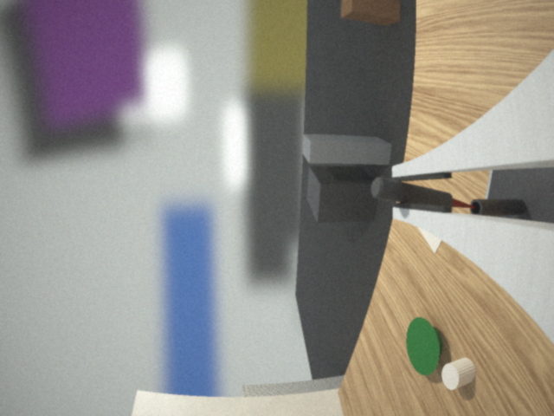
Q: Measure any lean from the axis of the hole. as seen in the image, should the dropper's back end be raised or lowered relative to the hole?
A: it should be lowered.
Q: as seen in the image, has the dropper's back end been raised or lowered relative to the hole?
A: it's been raised.
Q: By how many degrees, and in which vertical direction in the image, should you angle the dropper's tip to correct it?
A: 8° up
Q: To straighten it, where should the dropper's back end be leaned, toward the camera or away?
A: It should be leaned away from the camera.
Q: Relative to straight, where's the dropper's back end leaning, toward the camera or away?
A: It's leaning toward the camera.
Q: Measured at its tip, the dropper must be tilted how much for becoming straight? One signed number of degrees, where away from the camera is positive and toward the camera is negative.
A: -7°
